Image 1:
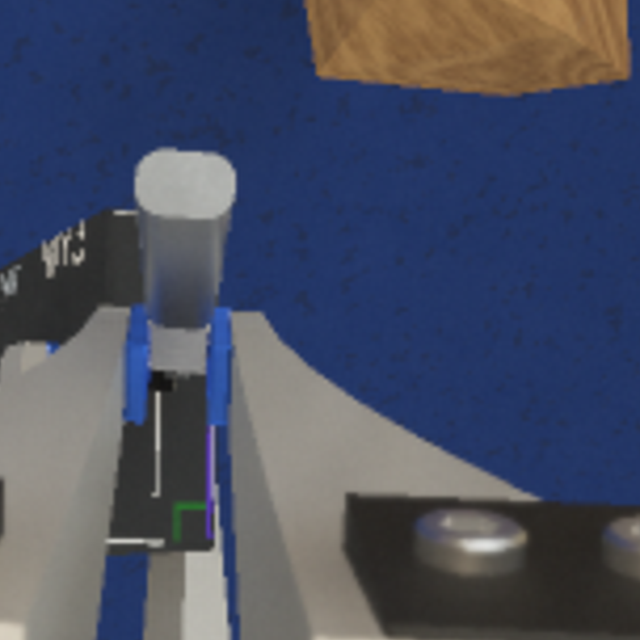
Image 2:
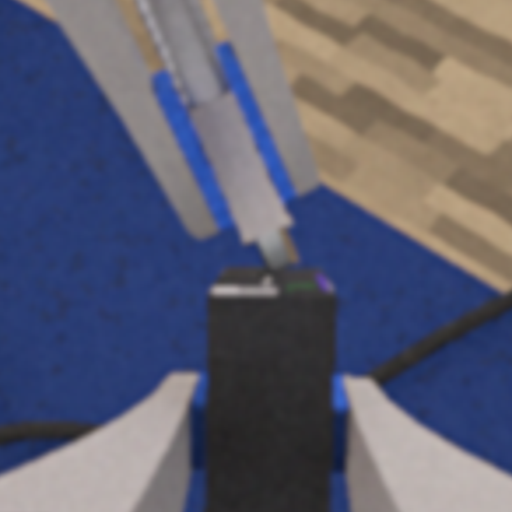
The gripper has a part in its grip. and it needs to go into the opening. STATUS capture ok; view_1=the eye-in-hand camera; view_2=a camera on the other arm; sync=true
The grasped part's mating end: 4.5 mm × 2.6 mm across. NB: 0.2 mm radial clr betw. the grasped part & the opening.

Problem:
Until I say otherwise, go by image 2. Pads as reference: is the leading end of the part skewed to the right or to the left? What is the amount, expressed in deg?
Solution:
0°

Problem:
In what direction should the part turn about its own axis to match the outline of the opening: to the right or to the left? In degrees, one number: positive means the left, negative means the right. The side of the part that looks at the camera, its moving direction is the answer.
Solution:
-6

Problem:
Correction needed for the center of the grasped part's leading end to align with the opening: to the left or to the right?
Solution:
left

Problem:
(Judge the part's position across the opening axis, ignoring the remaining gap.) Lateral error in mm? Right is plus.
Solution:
1.8 mm

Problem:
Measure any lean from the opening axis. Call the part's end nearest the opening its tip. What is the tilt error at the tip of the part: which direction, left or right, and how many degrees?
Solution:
Right, 25°

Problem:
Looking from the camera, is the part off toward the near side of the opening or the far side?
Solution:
Far side

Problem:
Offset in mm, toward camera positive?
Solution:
-1.4 mm

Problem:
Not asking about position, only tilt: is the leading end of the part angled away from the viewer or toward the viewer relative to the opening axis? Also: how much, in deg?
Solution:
8° toward

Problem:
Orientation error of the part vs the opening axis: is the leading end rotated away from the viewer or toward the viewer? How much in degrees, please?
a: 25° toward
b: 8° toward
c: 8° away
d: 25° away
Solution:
b
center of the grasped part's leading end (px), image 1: (178, 366)
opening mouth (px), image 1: (160, 378)
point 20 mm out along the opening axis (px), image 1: (237, 356)
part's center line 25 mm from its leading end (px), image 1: (180, 300)
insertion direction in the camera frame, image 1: [-0.38, 0.13, 0.91]
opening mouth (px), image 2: (269, 276)
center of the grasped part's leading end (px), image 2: (283, 267)
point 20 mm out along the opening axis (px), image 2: (273, 120)
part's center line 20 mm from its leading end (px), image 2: (223, 128)
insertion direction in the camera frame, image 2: [-0.02, 0.98, 0.19]
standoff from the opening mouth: 1.1 mm
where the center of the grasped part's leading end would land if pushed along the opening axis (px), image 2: (283, 276)
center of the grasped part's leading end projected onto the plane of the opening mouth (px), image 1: (174, 368)
